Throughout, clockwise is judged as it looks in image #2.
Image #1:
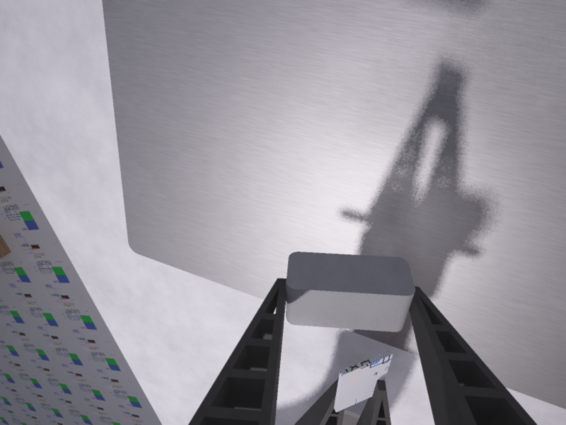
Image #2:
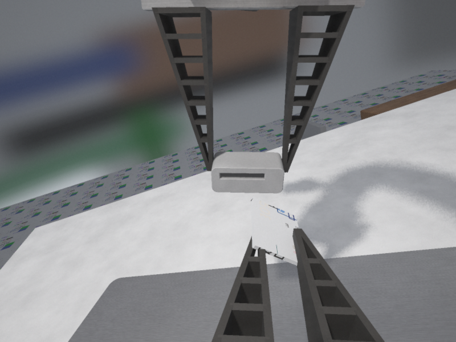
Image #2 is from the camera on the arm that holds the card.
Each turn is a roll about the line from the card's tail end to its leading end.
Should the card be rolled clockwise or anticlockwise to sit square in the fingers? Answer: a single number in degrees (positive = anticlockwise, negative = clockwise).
27
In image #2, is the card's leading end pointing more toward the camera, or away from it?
away
